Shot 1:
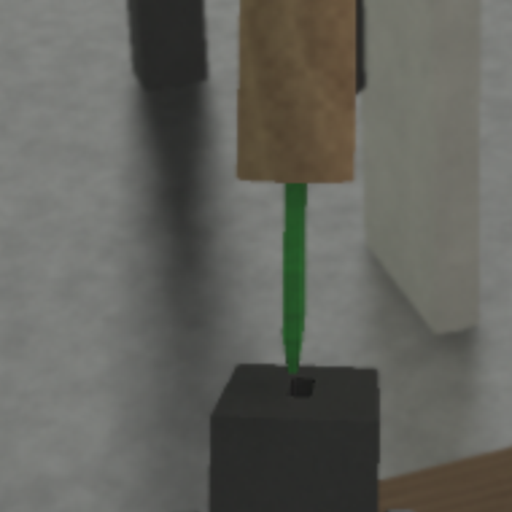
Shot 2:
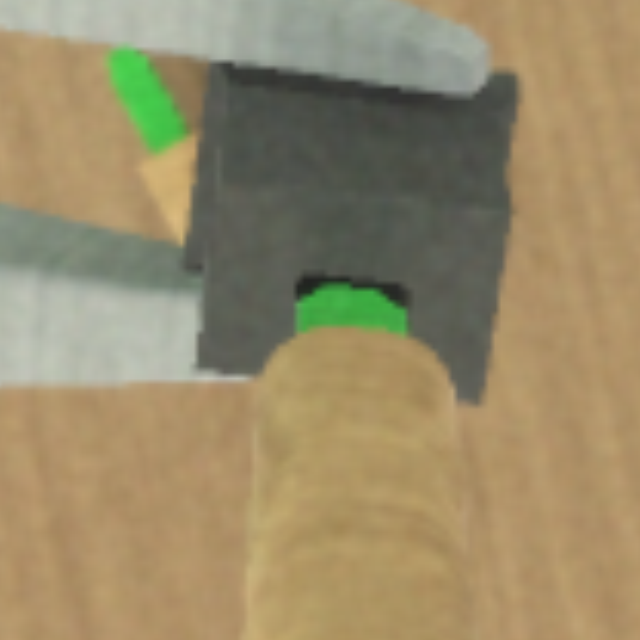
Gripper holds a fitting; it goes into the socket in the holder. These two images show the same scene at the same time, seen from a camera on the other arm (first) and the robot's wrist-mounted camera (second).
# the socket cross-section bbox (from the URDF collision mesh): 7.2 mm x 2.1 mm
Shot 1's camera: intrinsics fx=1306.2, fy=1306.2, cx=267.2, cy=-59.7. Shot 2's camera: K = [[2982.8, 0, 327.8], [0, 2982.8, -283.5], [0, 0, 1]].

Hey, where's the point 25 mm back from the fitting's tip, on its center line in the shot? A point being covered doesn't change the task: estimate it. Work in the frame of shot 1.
(297, 74)
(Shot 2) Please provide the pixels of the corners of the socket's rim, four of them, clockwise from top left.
(298, 272), (411, 286), (407, 316), (294, 302)
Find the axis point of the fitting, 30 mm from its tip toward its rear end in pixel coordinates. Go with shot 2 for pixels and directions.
(358, 531)
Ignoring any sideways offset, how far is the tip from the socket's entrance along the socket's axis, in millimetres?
1.5 mm
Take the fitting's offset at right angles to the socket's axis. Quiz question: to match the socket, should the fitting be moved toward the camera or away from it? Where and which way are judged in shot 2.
Away from it
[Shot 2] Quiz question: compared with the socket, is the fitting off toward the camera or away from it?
Toward it
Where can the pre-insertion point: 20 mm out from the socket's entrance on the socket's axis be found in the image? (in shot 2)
(356, 441)
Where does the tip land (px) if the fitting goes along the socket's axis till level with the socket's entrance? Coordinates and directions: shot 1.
(293, 387)
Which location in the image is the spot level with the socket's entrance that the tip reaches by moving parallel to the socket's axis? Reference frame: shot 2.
(351, 283)
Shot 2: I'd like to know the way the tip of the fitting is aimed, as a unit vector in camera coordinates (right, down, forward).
[0.00, -0.22, 0.97]
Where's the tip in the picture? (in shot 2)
(351, 294)
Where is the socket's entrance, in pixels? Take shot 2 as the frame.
(352, 294)
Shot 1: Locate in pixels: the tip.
(293, 368)
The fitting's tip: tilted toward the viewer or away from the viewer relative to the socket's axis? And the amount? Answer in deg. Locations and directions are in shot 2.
0°
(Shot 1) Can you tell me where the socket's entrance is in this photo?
(301, 387)
